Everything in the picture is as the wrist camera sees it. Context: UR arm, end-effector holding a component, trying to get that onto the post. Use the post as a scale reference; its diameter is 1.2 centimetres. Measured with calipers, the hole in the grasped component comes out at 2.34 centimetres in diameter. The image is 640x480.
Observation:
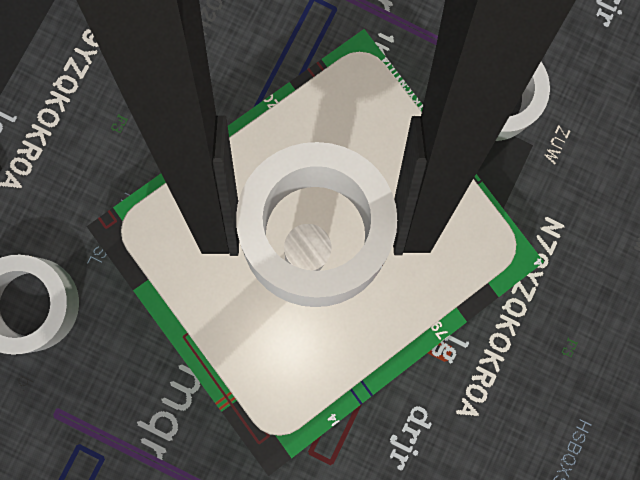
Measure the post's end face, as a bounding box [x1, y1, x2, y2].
[284, 223, 331, 270]

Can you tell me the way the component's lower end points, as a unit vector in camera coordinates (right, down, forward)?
[-0.03, 0.24, 0.97]

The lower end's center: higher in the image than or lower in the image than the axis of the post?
Higher

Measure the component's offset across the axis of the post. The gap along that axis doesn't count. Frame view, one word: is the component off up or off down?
up

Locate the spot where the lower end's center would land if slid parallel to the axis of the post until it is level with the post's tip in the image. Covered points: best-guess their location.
(313, 239)

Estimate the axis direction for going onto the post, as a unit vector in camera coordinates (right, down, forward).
[-0.04, 0.10, 0.99]

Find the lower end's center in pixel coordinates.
(315, 234)

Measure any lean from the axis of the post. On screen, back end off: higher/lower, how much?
Higher, 8.2°

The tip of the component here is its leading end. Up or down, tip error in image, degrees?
Down 8.2°

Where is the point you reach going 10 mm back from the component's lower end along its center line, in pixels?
(316, 222)

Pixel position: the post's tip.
(307, 247)

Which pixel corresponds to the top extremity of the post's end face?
(307, 223)

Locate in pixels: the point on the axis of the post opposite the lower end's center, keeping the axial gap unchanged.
(309, 242)

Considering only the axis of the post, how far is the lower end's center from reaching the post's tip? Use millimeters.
Hard to tell from nearly end-on: roughly 8 to 27 mm. A look from the side would settle it.

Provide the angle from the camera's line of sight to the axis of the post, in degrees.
5.4°
